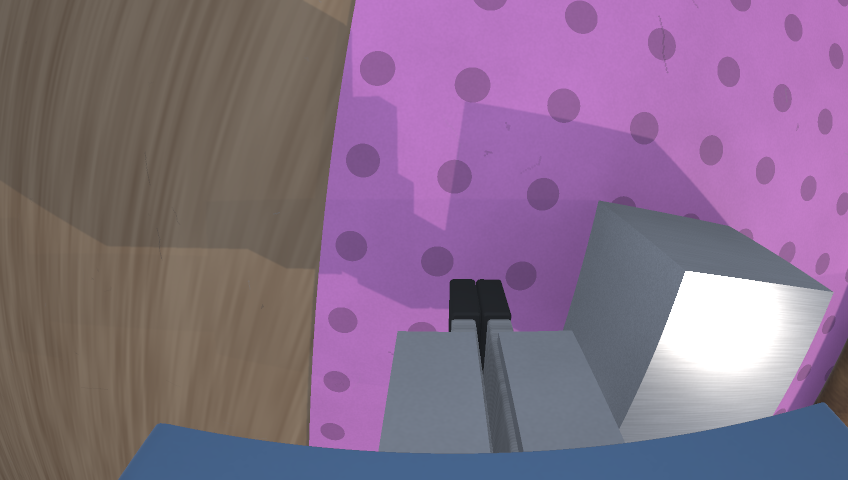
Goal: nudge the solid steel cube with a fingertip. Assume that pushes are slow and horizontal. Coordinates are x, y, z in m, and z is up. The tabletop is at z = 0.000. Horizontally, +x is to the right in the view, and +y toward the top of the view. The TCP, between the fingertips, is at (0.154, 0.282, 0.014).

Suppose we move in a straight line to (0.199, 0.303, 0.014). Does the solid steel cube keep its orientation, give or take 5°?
No
